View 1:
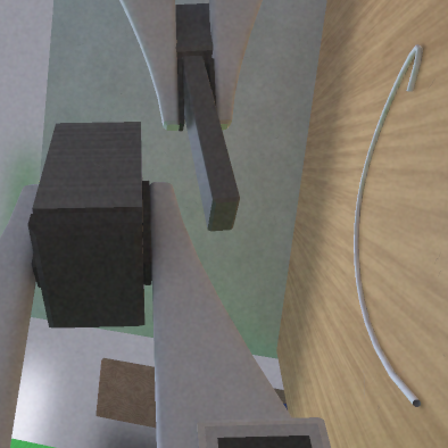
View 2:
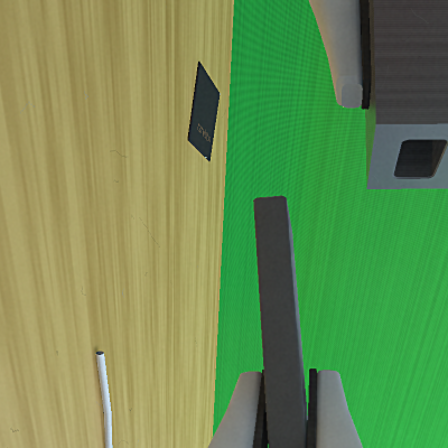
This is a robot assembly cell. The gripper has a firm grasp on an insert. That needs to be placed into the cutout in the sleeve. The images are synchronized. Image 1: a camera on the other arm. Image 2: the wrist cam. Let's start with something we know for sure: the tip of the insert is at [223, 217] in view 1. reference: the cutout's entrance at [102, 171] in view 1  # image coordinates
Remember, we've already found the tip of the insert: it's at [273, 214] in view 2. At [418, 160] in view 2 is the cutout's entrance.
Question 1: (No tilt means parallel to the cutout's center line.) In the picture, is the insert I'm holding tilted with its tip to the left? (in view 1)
No

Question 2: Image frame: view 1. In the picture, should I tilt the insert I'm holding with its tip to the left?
Yes

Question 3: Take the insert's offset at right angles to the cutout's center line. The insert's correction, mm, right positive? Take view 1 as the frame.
-28 mm

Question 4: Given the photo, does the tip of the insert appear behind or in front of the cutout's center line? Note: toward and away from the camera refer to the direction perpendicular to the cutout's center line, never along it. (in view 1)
behind

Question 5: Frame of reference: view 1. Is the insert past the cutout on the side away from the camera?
Yes

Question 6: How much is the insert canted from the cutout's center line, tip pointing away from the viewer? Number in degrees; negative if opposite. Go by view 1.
16

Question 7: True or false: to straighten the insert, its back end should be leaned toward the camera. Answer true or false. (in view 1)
false
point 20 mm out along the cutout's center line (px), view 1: [106, 129]
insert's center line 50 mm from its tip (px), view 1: [193, 88]
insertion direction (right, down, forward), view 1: [0.02, 0.61, -0.79]
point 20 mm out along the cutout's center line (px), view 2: [420, 268]
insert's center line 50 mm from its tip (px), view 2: [290, 438]
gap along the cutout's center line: 4 mm
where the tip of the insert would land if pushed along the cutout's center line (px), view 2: [273, 198]
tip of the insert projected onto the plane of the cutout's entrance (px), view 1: [225, 225]

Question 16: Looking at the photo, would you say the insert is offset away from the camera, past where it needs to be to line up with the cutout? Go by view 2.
Yes

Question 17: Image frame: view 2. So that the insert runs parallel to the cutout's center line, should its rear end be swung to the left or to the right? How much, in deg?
left, 5°

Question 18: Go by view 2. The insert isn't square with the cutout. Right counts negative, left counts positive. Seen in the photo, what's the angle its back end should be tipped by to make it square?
5°
